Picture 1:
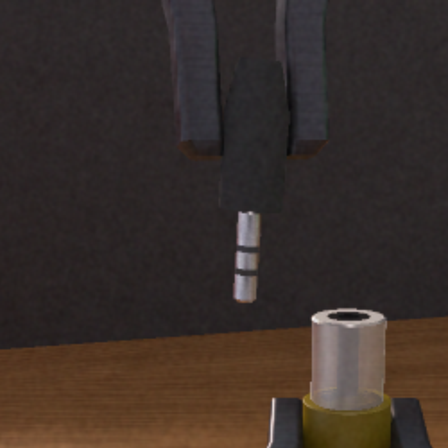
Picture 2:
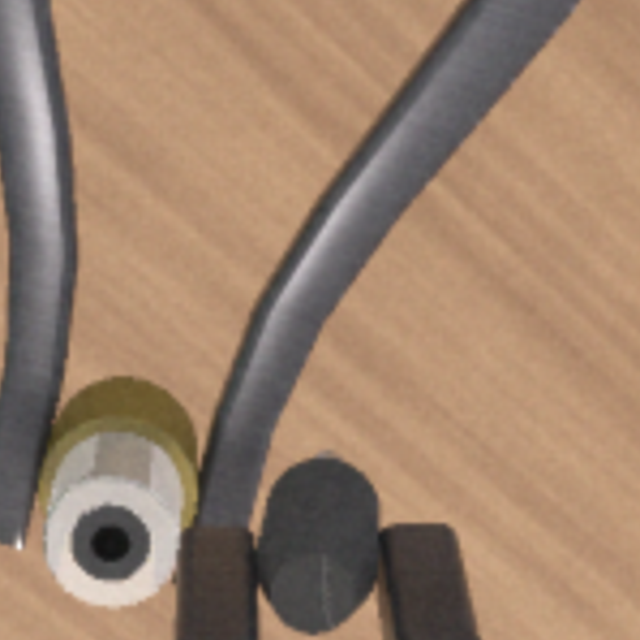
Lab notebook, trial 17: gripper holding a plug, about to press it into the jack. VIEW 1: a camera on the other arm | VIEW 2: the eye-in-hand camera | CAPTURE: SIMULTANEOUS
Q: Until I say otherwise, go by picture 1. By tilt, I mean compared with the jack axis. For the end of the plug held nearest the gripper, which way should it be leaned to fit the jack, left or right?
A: left
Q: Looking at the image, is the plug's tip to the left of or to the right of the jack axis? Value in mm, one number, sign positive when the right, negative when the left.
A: -17.1
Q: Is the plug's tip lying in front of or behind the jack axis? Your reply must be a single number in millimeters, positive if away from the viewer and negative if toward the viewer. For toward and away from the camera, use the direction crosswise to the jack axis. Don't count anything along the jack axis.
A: -13.4
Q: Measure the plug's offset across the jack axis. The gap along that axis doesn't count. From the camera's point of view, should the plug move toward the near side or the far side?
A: Toward the far side.
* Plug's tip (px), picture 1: (244, 301)
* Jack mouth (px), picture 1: (348, 316)
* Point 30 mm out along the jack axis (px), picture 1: (352, 132)
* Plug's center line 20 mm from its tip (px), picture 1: (253, 167)
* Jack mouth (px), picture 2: (110, 543)
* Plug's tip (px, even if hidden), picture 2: (328, 468)
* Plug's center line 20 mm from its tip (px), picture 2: (320, 535)
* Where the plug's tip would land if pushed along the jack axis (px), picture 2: (325, 451)
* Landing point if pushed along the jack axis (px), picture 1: (245, 334)
